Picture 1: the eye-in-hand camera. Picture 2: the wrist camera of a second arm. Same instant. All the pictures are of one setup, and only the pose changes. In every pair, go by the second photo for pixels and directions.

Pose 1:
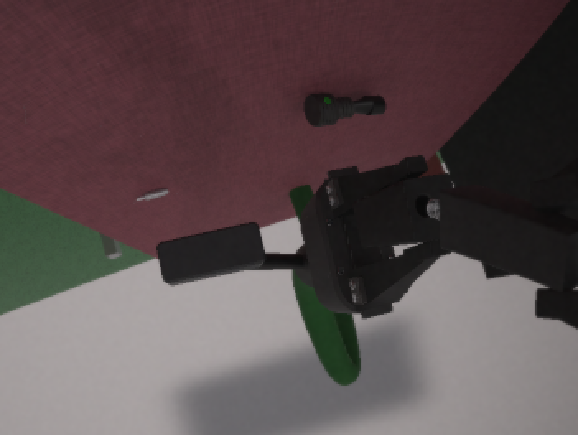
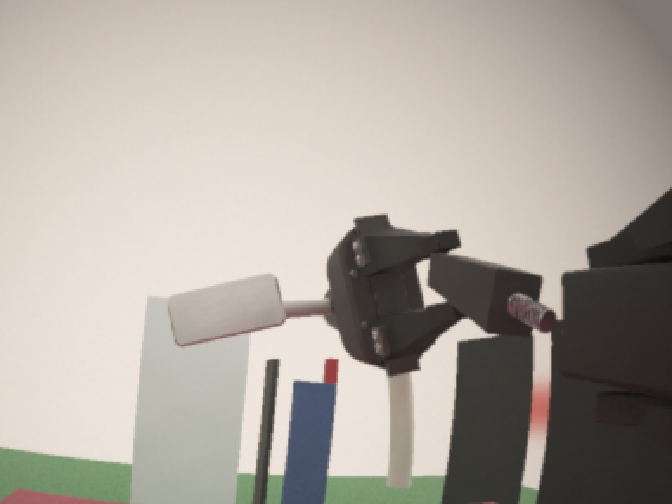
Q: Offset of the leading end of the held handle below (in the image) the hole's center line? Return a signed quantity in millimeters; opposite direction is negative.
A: -2.1

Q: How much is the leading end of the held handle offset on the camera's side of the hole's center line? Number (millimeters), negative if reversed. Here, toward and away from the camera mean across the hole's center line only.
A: 3.1
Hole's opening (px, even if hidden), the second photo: x=580, y=330

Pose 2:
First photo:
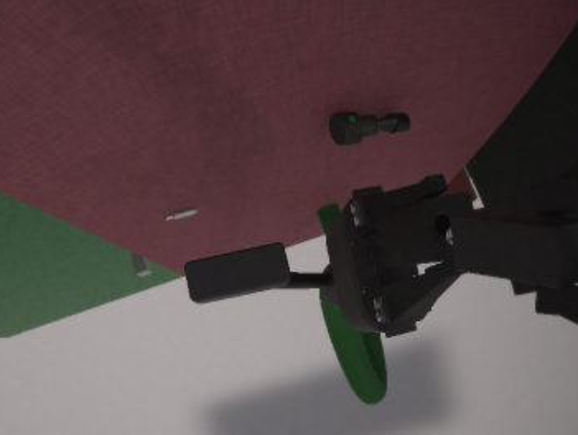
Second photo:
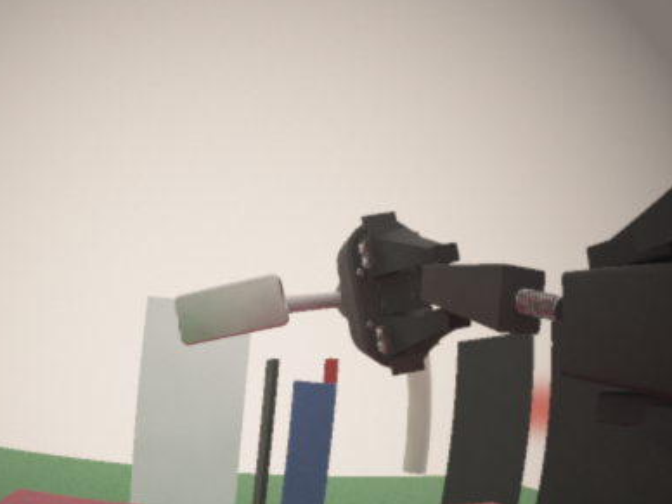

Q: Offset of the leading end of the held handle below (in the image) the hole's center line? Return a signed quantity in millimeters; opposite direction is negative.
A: -5.7

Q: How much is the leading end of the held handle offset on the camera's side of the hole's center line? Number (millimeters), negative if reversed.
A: 1.0
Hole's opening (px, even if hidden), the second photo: x=580, y=330

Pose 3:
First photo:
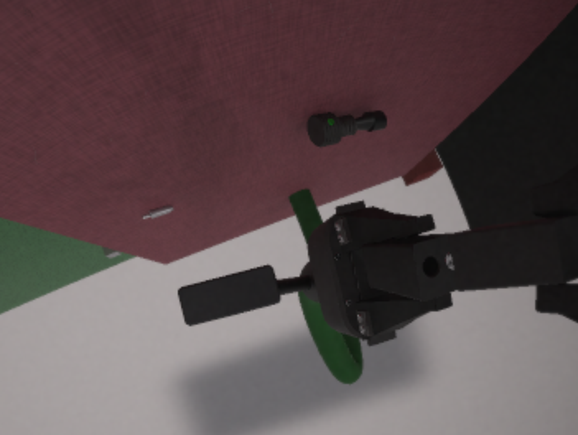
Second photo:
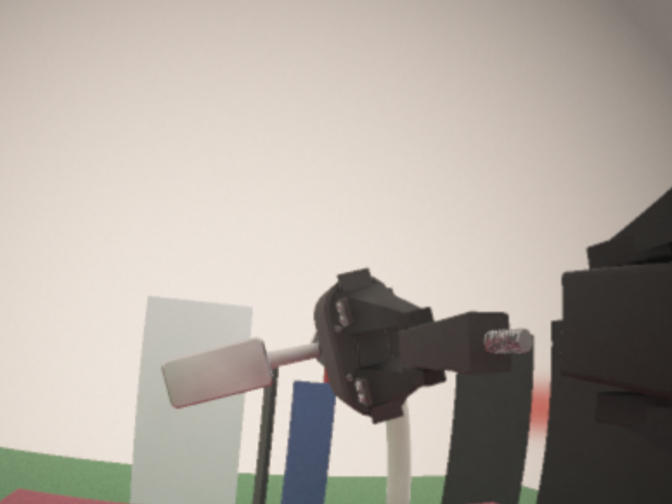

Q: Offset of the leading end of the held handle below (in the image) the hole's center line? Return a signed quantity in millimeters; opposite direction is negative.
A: 4.1

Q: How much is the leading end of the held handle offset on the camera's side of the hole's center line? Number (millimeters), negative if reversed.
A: 2.2
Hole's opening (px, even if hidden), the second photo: x=580, y=330

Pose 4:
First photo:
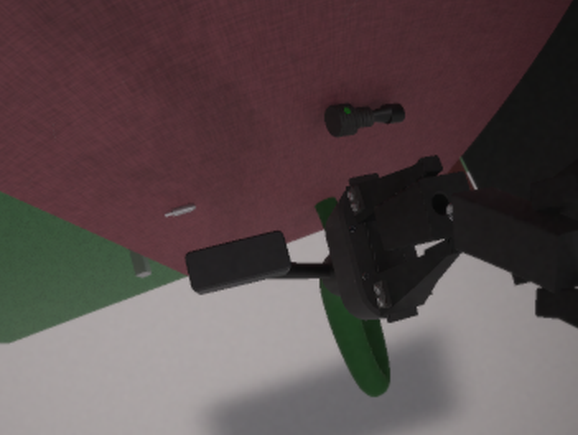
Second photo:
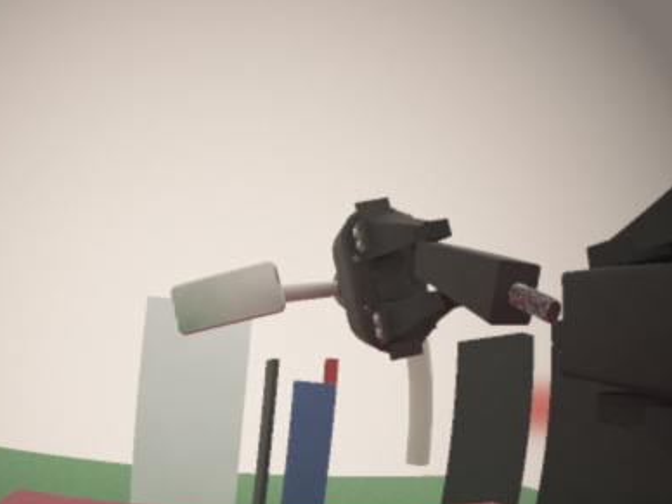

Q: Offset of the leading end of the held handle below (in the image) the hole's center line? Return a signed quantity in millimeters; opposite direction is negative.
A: -5.0

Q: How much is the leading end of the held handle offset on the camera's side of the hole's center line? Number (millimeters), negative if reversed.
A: 0.9
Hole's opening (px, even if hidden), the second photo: x=580, y=330

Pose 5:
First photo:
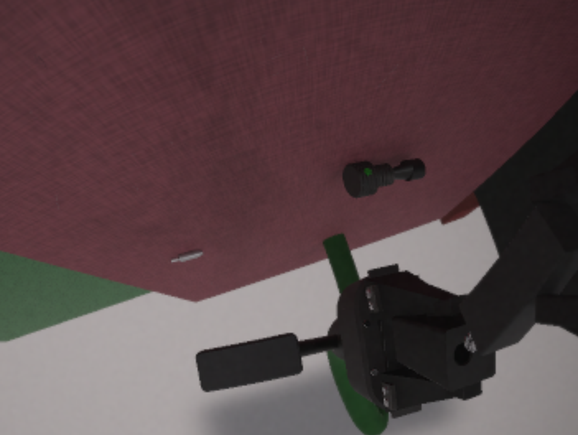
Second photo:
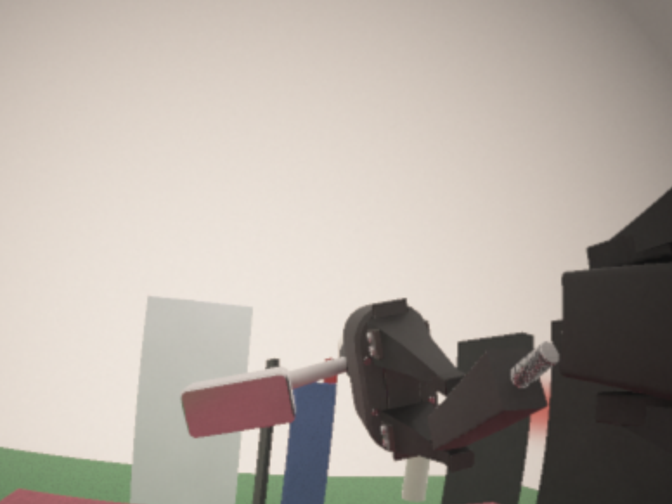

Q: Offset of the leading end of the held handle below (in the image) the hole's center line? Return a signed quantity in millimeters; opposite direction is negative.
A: 6.9

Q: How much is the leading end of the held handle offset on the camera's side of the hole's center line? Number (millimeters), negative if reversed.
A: 1.6
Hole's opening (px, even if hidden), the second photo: x=580, y=330
